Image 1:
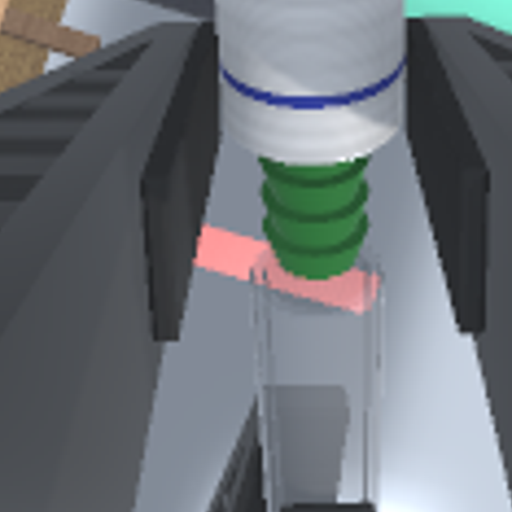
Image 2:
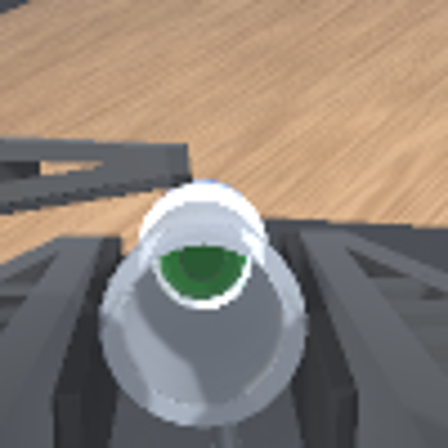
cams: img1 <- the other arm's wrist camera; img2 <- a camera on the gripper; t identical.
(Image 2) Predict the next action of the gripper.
It's lined up and straight, so push it straight on.
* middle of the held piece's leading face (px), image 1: (316, 272)
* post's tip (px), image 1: (316, 253)
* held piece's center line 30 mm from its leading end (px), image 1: (321, 461)
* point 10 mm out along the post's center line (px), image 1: (318, 326)
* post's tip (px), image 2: (202, 259)
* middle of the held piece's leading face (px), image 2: (202, 260)
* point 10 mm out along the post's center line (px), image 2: (202, 266)
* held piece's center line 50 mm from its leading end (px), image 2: (203, 319)
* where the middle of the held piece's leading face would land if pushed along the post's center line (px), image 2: (202, 259)
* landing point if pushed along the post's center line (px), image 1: (316, 253)
